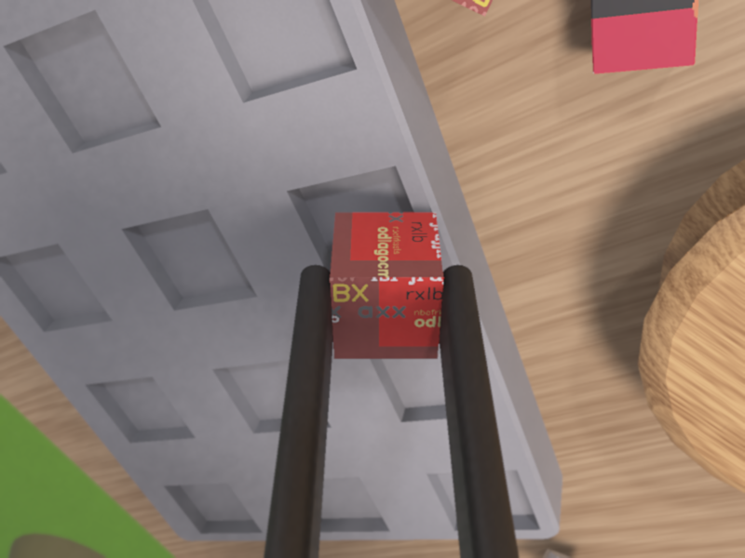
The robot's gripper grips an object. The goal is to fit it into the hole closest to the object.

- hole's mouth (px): (361, 229)
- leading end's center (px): (385, 252)
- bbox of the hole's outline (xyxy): [286, 165, 436, 284]
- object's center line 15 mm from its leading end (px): (385, 291)
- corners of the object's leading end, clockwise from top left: (335, 212), (436, 212), (431, 290), (338, 290)
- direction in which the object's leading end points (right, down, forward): [0.00, -0.62, 0.79]
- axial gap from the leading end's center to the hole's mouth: 4.9 mm
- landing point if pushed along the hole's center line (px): (389, 241)

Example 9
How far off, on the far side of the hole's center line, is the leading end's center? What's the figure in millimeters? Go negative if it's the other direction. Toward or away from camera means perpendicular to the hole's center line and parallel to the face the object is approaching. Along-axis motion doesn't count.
0.0

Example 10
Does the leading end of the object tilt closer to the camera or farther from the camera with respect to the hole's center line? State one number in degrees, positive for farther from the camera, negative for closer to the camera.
5

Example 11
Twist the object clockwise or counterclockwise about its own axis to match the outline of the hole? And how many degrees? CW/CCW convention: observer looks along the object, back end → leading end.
22° counterclockwise

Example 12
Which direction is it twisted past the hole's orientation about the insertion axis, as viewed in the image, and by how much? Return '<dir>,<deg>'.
clockwise,22

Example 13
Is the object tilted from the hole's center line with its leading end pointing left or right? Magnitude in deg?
13° left

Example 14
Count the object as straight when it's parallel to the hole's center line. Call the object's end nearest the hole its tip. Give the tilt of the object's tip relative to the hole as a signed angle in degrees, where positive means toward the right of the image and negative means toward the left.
-13°
